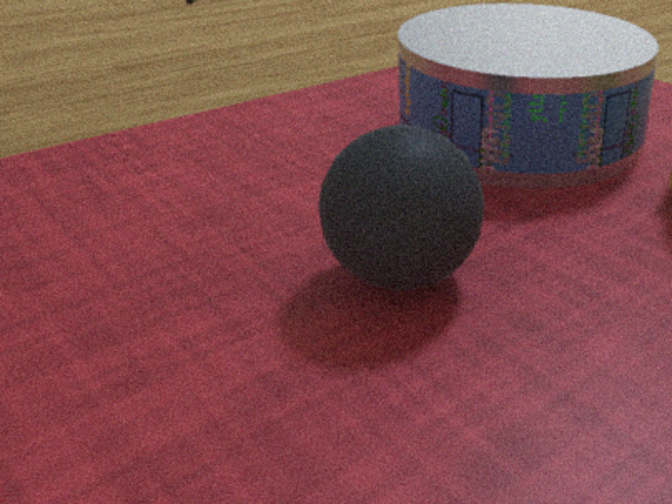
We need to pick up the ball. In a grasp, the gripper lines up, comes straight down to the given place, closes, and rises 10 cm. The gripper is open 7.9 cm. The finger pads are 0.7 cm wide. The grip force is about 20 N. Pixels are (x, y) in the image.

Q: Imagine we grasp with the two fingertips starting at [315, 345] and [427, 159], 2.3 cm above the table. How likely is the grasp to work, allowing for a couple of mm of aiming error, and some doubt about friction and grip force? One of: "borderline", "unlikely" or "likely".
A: likely
